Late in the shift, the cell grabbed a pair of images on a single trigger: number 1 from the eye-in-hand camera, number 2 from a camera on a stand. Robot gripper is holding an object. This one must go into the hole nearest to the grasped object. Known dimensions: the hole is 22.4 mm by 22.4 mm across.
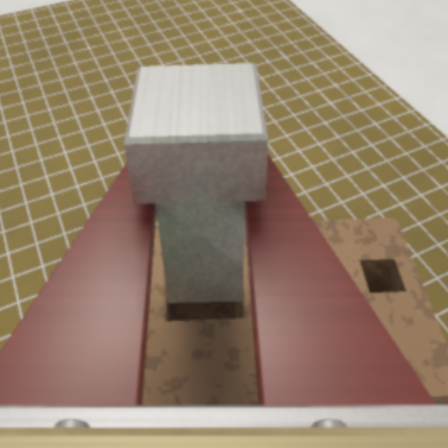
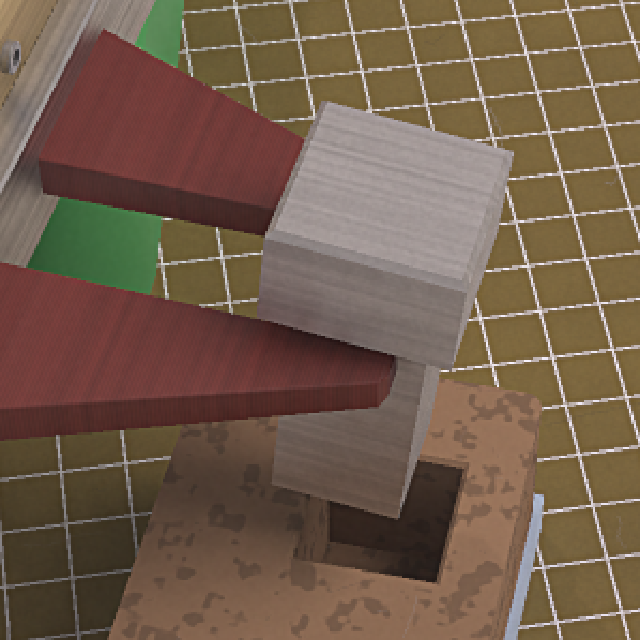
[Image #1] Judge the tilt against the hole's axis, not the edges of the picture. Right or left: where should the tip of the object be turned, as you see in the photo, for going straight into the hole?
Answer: left

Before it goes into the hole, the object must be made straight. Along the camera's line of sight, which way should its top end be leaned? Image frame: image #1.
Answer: Toward the camera

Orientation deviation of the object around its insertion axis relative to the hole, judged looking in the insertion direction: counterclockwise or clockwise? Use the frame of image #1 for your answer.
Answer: clockwise

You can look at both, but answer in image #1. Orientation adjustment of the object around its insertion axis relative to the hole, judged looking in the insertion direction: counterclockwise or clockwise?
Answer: counterclockwise

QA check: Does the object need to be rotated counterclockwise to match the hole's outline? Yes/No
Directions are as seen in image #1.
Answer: Yes

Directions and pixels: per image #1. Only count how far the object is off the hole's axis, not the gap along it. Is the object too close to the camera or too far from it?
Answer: Too close
